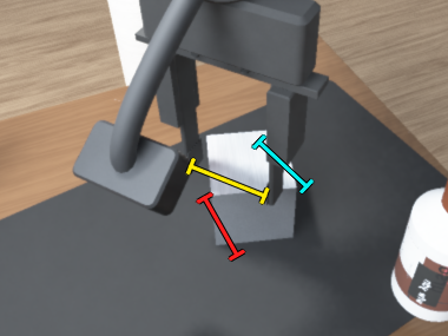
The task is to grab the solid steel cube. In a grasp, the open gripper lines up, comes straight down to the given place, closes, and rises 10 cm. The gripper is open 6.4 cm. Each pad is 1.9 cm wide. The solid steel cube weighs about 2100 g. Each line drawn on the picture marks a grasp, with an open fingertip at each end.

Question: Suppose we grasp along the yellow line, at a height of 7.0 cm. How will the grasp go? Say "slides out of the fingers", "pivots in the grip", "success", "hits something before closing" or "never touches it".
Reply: never touches it
